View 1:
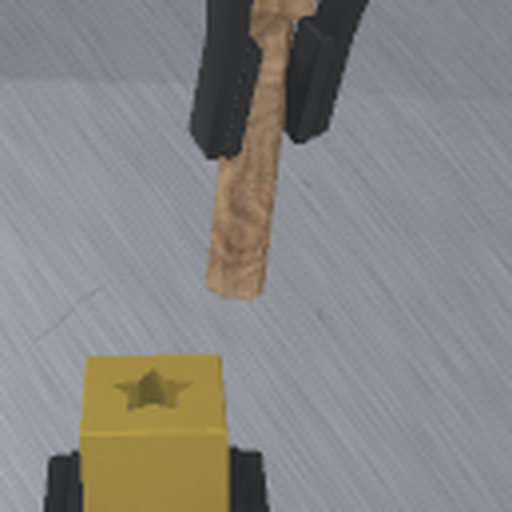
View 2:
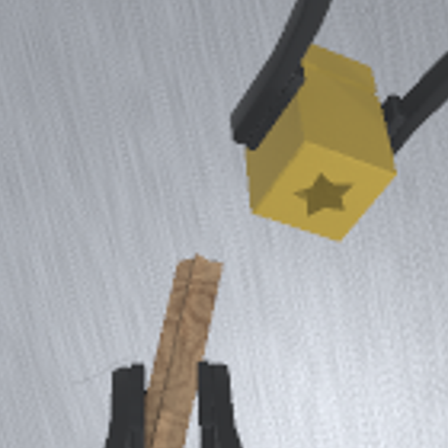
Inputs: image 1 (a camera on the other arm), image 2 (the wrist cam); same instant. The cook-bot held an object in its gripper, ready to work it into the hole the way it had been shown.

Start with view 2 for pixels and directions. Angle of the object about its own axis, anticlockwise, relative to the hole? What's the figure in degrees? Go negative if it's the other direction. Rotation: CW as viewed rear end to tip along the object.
+1.4
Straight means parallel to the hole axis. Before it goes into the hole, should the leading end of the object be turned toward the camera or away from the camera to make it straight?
away
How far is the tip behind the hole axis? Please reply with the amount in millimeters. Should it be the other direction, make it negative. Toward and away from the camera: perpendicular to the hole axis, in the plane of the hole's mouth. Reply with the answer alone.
+13.3
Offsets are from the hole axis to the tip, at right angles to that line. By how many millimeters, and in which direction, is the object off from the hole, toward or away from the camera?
13.3 mm away from the camera
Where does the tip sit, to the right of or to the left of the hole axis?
left
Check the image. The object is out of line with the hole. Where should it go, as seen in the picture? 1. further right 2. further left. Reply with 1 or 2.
1
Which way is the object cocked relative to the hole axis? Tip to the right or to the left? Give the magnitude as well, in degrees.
right, 14.2°
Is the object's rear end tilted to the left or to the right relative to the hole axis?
left
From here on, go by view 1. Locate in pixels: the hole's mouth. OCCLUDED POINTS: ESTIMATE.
(153, 390)
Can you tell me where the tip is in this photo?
(235, 295)
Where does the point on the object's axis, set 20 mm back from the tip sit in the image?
(250, 156)
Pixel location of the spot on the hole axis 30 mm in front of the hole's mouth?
(146, 173)
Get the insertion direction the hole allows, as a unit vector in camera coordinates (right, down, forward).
[0.03, 0.82, 0.57]
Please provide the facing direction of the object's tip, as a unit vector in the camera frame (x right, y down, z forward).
[-0.10, 0.94, 0.33]
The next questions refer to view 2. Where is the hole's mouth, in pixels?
(323, 195)
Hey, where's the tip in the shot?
(202, 264)
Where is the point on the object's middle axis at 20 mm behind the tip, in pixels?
(180, 362)
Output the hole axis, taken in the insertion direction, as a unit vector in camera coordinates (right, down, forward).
[-0.01, -0.81, 0.59]
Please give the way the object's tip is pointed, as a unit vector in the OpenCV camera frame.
[0.21, -0.89, 0.40]
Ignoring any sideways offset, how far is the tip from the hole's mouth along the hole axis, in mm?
1.1 mm
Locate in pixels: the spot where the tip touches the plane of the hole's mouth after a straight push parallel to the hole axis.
(202, 259)
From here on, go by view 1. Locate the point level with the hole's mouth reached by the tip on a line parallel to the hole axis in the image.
(234, 302)
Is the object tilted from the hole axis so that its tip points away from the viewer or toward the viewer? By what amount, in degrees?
toward, 15.8°
